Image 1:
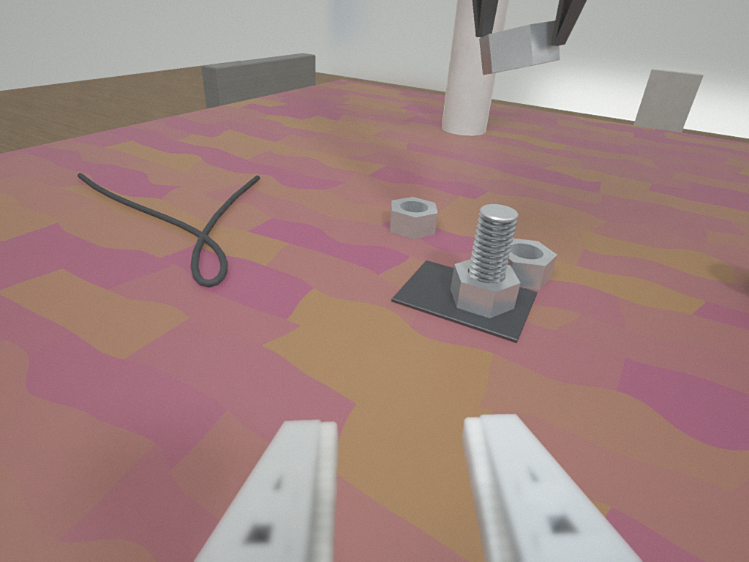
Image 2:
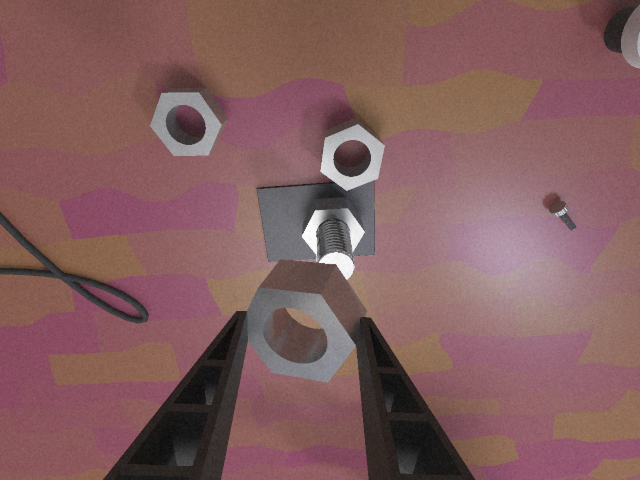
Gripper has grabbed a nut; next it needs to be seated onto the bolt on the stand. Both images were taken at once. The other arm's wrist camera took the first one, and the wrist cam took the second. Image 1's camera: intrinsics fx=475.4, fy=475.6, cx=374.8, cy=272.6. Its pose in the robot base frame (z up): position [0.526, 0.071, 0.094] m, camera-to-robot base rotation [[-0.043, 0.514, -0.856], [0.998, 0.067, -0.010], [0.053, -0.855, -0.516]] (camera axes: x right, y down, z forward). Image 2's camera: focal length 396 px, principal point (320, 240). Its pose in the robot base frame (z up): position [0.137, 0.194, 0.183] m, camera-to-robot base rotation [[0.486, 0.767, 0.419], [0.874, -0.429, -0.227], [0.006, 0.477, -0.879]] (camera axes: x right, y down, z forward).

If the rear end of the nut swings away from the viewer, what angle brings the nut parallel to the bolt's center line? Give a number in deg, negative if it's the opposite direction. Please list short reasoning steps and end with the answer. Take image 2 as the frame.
Leading end at (311, 303)
20 mm back along its center line: (294, 335)
If it were straight, that would be at (311, 338)
The difference has a component of 1.6 px toward the viewer
At about 2.16 px/mm, that's 1.6 / 2.16 = 0.7 mm
Its rear end leans asin(0.7 / 20) = 2° that way, so its leading end points away from the viewer
=> 2
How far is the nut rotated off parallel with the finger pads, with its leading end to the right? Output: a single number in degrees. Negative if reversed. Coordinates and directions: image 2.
17
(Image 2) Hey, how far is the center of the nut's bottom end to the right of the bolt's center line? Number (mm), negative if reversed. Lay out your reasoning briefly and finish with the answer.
Leading end at (311, 303), bolt at (335, 268)
Gap along the axis ≈ 76.5 mm
Pushed straight on, it lands at (313, 220)
Its miss has a component of 20.6 px to the left
Scale that way ≈ 1.71 px/mm
Offset = 20.6 / 1.71 = 12.0 mm
=> -12.0
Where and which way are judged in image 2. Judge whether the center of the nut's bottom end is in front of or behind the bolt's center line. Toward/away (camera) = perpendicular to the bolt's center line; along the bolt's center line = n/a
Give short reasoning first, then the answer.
Image 2: leading end at (311, 303), bolt at (335, 268)
Image 1: leading end at (519, 67), bolt at (499, 211)
Let g be the gap along the axis, d the offset away from image 2's camera, and s the offset to the right in image 2
s ≈ -12.1 mm
In image 2 it looks 13.4 mm out along the axis: 0.54 g + 0.84 d + 0.04 s = 13.4
In image 1 it looks 83.8 mm out along the axis: 0.93 g - 0.37 d - 0.08 s = 83.8
Solving: g = 76.2 mm, d = -32.4 mm
=> In front
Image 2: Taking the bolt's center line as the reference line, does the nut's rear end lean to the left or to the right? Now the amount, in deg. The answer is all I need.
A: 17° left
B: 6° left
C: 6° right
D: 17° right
A
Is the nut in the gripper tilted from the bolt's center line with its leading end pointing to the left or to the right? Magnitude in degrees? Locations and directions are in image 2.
17° right
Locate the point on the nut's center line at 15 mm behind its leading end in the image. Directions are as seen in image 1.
(517, 40)
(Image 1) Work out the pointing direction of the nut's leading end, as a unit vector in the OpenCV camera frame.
[0.19, 0.92, 0.35]
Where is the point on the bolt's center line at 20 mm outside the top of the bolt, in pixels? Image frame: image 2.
(337, 287)
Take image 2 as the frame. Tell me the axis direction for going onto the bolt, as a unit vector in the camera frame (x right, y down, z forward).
[-0.01, -0.48, 0.88]
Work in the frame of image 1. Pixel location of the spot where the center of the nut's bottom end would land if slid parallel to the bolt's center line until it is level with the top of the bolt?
(495, 190)
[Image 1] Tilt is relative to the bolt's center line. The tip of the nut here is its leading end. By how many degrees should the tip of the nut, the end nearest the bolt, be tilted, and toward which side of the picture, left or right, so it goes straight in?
16° to the left
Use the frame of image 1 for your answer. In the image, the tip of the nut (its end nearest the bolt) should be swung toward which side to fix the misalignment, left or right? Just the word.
left
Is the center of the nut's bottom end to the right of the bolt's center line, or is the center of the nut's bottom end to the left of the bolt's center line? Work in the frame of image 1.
Left
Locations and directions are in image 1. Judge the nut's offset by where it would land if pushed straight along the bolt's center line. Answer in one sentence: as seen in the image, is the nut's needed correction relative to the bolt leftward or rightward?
Its needed correction is rightward.
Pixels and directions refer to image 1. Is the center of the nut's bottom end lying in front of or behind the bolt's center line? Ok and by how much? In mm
34.4 mm behind
